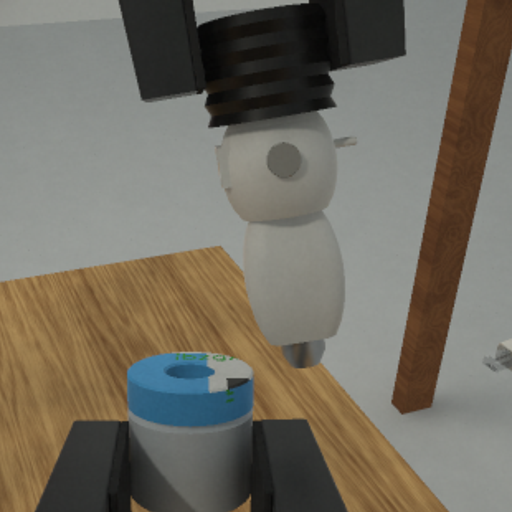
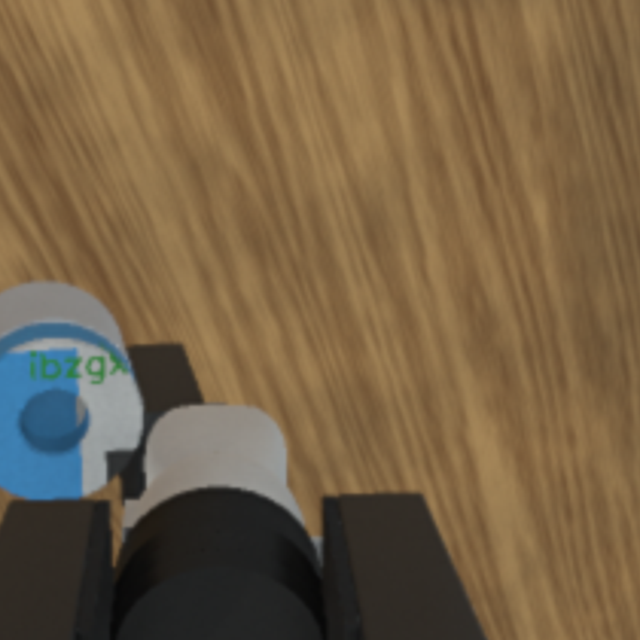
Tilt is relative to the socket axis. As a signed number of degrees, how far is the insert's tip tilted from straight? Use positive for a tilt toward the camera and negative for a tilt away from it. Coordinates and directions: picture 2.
-3°
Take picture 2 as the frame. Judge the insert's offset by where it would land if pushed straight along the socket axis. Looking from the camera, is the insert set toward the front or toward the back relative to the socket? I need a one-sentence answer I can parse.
It is set toward the back.
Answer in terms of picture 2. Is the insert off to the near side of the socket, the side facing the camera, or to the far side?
far
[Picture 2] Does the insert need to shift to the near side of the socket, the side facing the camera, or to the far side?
near
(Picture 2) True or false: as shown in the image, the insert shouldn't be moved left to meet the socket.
False
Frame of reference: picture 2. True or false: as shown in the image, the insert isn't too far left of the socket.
True
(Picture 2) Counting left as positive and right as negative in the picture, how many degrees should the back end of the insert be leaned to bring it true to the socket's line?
-9°
